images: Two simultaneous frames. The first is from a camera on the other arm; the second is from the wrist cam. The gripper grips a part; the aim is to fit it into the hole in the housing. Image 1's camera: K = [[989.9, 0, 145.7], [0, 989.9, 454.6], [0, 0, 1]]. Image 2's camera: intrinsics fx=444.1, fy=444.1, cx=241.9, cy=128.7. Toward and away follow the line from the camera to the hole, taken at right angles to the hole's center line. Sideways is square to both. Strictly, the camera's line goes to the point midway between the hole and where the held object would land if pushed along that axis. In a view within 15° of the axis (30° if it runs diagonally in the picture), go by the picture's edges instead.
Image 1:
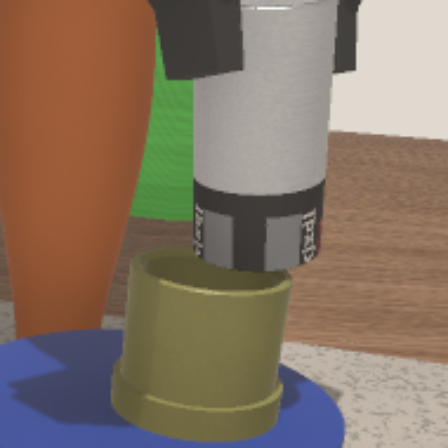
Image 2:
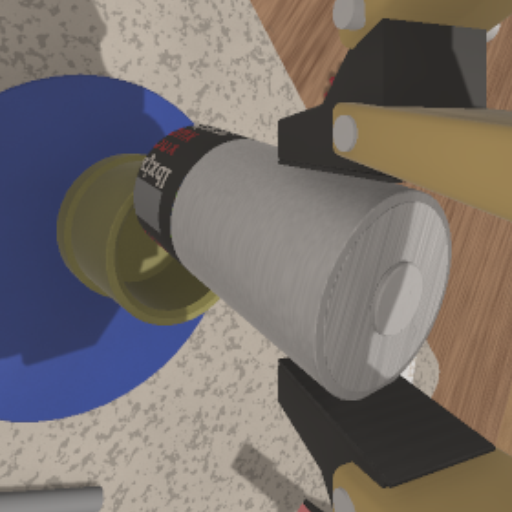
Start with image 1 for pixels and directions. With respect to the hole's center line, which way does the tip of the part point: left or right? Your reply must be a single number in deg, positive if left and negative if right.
-6
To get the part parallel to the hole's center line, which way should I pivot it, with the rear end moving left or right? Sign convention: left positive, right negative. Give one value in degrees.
-6
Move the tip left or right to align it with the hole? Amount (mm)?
10.7 mm left
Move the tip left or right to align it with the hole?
Left
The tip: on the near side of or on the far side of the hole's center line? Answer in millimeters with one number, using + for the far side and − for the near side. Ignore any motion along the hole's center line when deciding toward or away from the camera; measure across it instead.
11.7
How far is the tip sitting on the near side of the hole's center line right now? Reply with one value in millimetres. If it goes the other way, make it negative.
-11.7
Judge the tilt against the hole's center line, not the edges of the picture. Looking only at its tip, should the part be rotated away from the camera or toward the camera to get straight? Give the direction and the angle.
Toward the camera, 8°
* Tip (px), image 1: x=256, y=248
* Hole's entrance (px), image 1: x=211, y=268
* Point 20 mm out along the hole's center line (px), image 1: x=221, y=188
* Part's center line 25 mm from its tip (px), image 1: x=259, y=152
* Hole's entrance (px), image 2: x=183, y=245
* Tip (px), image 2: x=193, y=186
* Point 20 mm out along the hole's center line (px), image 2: x=225, y=263
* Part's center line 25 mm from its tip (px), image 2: x=250, y=218
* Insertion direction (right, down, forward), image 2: [-0.59, 0.00, 0.80]
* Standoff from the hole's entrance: 3.6 mm
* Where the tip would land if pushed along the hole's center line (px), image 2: x=186, y=185
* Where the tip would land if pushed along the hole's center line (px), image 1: x=254, y=261
